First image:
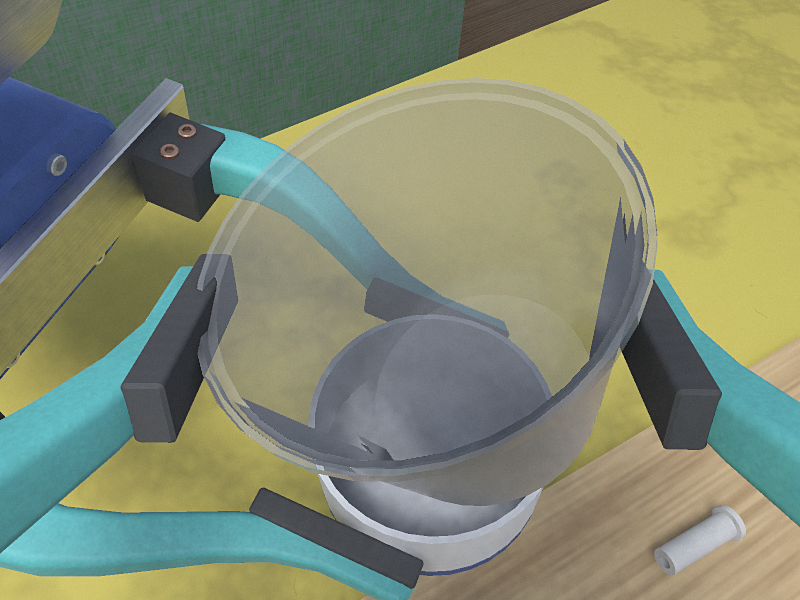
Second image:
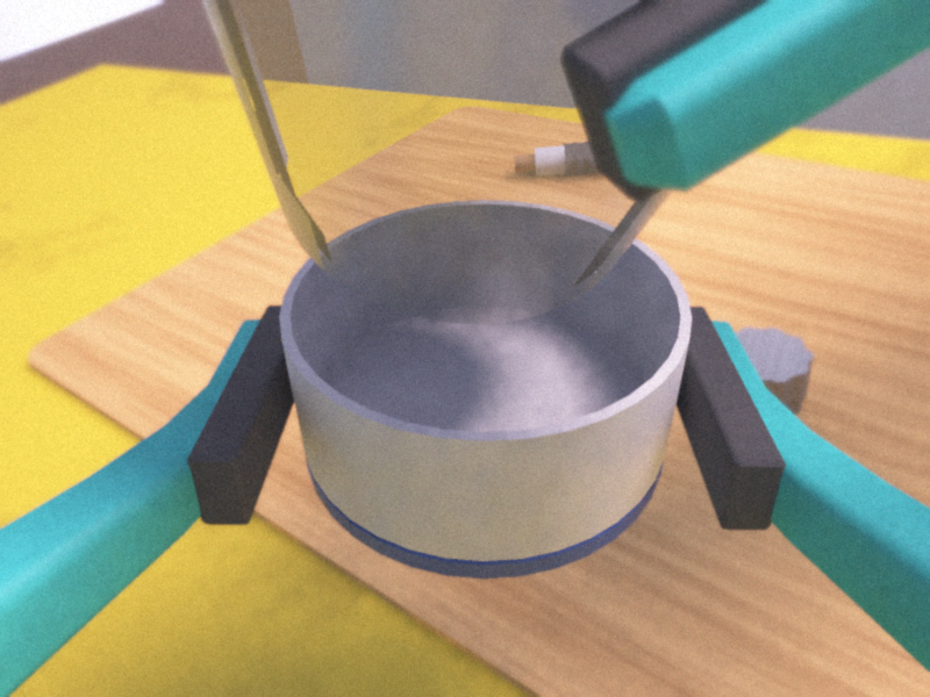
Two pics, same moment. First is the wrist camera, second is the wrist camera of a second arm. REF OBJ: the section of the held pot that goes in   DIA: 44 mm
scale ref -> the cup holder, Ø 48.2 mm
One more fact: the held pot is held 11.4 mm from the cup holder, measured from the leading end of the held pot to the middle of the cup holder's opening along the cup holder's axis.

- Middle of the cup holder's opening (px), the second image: x=484, y=296
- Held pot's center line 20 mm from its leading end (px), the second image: x=480, y=40
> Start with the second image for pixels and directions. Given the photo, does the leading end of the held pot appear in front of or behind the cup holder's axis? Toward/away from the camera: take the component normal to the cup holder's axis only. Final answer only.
Behind
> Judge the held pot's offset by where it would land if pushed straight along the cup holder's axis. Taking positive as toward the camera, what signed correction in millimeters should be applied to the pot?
+8.3 mm
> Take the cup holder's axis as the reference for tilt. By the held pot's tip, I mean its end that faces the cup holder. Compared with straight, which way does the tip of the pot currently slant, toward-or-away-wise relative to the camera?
Away from the camera
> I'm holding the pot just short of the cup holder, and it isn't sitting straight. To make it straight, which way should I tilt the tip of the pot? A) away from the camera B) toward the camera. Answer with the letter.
B
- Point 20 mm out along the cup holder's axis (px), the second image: x=485, y=146
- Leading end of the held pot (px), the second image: x=458, y=183
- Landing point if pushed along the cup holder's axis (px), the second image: x=459, y=261
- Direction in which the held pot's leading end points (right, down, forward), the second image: [-0.12, 0.58, 0.81]
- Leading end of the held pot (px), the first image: x=480, y=390
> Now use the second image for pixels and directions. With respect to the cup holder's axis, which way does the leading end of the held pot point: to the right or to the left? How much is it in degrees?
Left, 8°
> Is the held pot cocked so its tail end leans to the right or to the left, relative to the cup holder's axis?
Right
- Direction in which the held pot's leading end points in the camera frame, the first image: [0.32, 0.53, 0.79]
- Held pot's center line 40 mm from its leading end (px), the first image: x=418, y=271
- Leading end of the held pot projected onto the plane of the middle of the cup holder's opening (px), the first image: x=476, y=416
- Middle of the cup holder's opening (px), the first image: x=432, y=416
